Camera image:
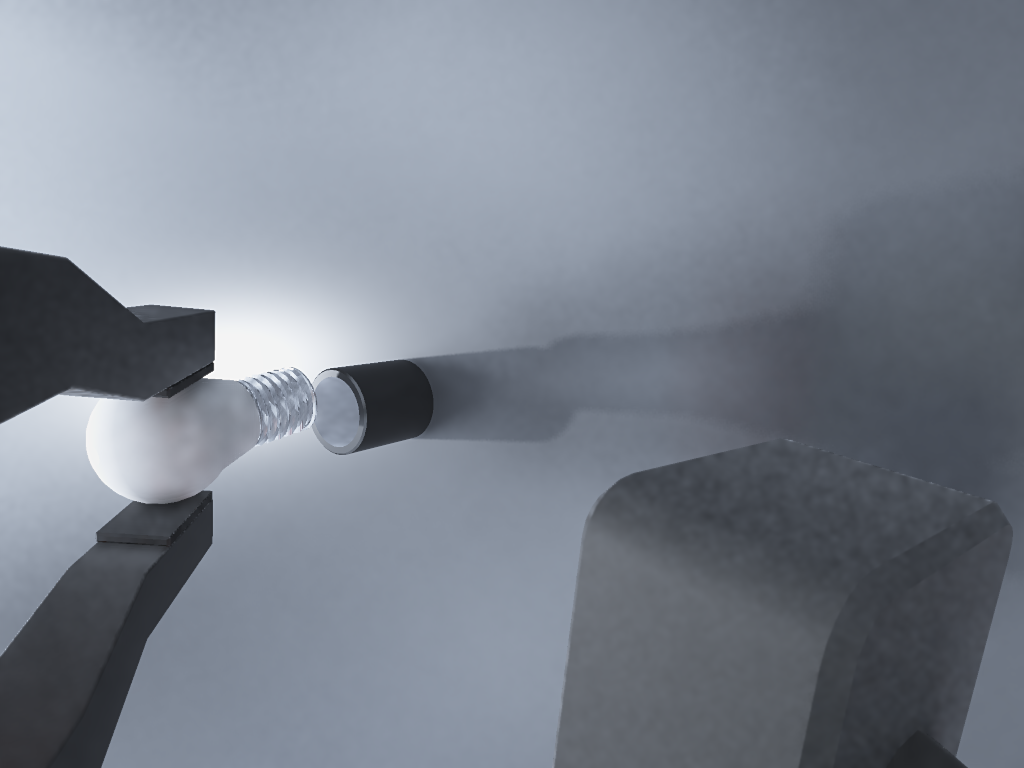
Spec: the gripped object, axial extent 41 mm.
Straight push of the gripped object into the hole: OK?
No. Swing the gripped object's rear end 6° up in the image, pivoting on its leading end. Shift the gripped object 4 mm down in the image and 4 mm towards the camera. Then push it straight in.
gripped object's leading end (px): (297, 398)
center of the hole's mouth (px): (335, 412)
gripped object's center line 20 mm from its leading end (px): (209, 423)
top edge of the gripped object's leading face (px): (289, 366)
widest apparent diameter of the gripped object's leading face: 65 px
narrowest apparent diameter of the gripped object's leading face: 38 px
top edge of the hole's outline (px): (328, 377)
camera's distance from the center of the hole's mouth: 15.9 cm
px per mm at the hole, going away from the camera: 3.1
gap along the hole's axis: 6 mm
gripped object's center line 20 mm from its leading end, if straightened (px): (208, 412)
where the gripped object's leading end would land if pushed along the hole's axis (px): (320, 394)
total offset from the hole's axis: 6 mm
